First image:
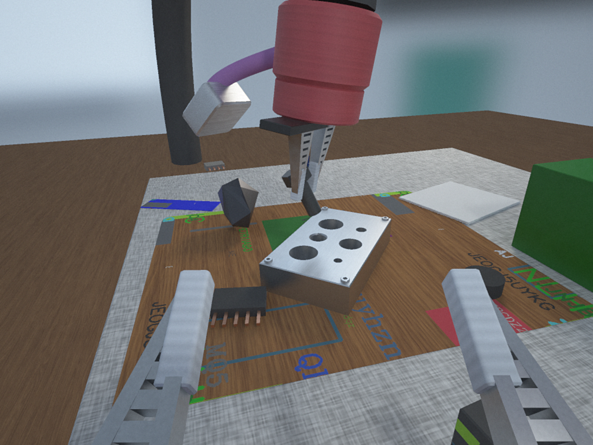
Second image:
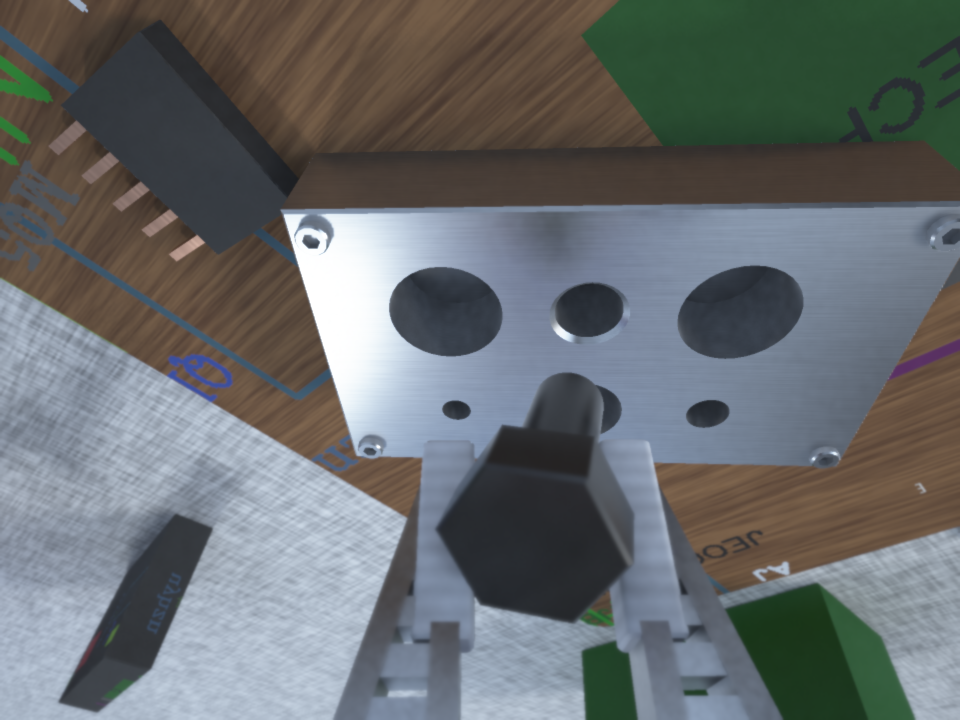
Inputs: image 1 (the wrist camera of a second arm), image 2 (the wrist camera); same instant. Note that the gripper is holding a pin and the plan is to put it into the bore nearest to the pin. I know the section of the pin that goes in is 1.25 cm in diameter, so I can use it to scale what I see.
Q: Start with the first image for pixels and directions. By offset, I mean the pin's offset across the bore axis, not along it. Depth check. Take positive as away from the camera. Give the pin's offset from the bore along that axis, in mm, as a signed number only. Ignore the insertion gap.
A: -4.9

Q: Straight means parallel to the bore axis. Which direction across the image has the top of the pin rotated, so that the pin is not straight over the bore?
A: Left

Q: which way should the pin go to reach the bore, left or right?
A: right
